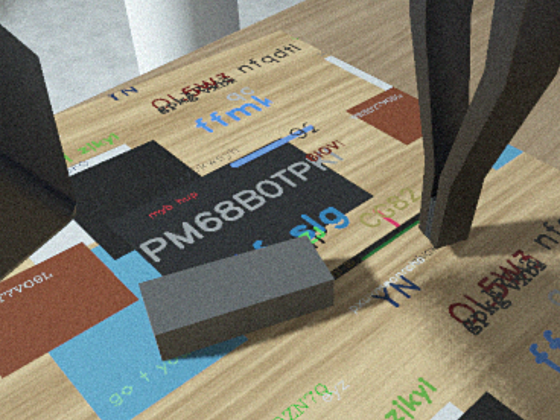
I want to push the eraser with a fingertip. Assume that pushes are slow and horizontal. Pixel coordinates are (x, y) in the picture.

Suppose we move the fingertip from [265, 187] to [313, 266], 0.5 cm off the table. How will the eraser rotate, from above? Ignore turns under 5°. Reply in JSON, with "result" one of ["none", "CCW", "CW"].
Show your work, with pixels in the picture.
In the picture, it goes mostly down.
The center of mass is at [238, 294].
The push's line passes right of the center of mass.
Pushing down, right of the center of mass, turns it clockwise.
Answer: {"result": "CW"}
